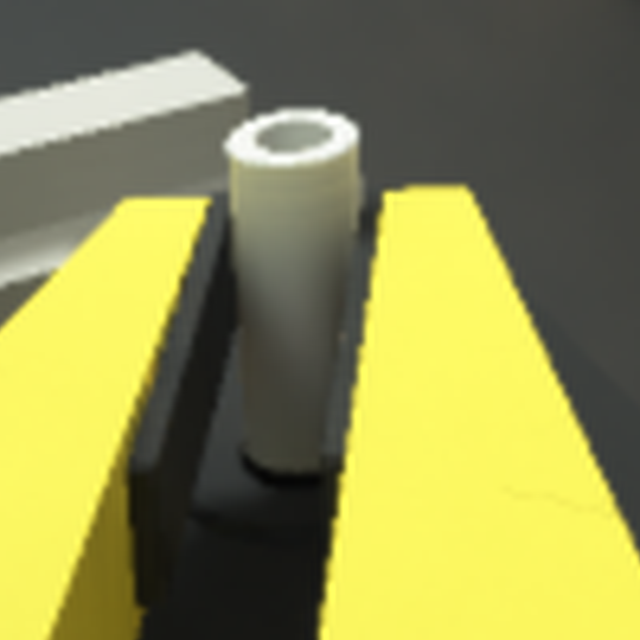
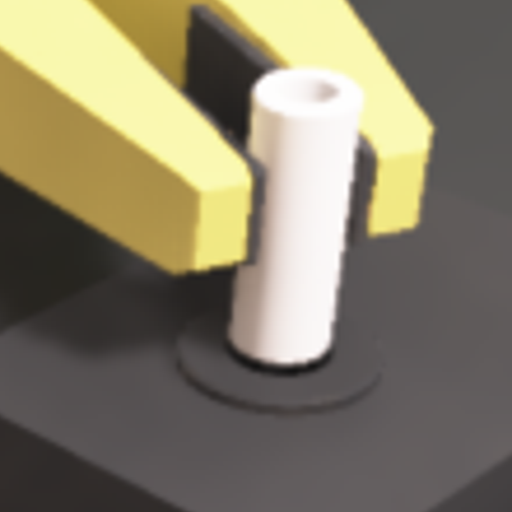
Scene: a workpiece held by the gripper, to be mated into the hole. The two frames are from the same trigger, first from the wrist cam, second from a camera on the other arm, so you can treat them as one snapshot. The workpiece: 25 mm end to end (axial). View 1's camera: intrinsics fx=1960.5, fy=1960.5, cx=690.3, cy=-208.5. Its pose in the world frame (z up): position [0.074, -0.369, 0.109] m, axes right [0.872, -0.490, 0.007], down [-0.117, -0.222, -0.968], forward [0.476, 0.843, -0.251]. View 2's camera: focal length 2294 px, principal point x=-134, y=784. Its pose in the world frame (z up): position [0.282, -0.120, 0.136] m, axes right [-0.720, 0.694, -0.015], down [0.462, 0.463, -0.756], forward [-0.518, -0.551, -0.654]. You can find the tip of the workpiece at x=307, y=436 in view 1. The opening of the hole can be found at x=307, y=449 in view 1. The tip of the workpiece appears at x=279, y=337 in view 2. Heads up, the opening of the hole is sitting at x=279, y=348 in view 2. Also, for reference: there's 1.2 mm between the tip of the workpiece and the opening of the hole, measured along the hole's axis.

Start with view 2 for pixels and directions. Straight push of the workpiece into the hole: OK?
Yes. It's lined up and straight, so guide it straight in.
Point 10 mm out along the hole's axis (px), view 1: x=301, y=334
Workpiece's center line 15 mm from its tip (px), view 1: x=299, y=262
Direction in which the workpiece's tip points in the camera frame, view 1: [-0.01, 0.97, 0.25]
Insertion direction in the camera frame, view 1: [-0.01, 0.97, 0.25]
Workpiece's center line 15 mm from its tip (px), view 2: x=296, y=196
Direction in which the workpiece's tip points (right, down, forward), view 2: [0.01, 0.76, 0.65]
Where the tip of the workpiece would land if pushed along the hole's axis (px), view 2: x=278, y=347
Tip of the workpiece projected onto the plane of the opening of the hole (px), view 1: x=308, y=449
